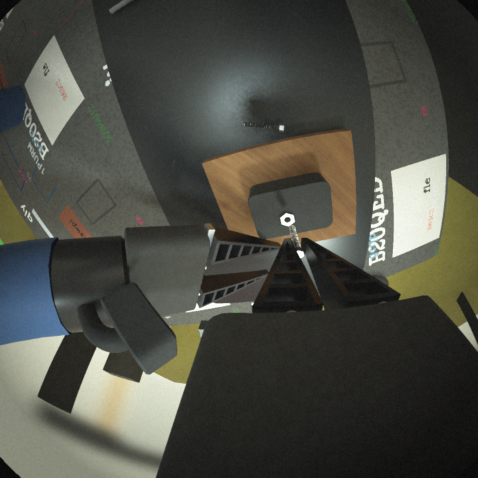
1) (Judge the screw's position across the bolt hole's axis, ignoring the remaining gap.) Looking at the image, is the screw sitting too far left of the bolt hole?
No
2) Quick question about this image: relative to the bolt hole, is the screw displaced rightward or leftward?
It's displaced rightward.
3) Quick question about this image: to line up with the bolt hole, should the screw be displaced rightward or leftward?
It should be displaced leftward.
